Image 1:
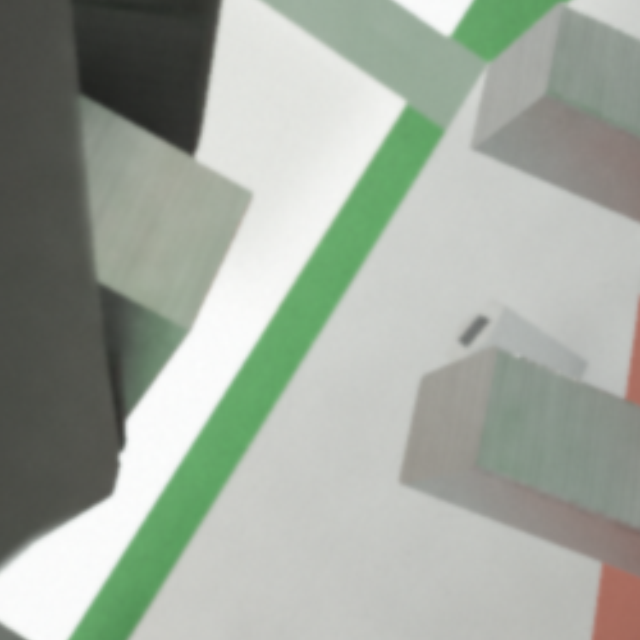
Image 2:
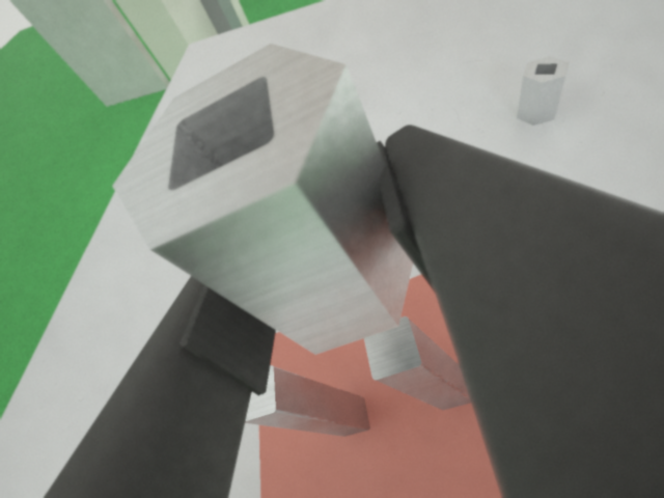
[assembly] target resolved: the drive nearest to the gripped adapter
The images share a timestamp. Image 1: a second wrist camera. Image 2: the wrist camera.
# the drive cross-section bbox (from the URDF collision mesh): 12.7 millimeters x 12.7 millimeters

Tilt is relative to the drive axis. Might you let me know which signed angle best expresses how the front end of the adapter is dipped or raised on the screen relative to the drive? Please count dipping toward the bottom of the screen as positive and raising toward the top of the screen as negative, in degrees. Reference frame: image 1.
+7°

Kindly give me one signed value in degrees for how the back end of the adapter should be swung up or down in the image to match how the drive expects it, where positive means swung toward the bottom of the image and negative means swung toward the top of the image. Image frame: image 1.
+7°

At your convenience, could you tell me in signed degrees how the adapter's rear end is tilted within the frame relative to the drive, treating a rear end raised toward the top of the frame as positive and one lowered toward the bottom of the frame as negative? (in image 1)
+7°

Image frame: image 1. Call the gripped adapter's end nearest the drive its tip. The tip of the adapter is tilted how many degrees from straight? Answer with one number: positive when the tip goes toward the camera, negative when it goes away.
+3°

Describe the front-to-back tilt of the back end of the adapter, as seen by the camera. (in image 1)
Leaning away from the camera

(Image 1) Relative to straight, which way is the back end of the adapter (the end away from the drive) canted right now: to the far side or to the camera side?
Far side

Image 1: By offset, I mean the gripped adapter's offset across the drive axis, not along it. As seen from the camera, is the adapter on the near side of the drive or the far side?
far

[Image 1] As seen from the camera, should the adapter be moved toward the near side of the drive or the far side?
near
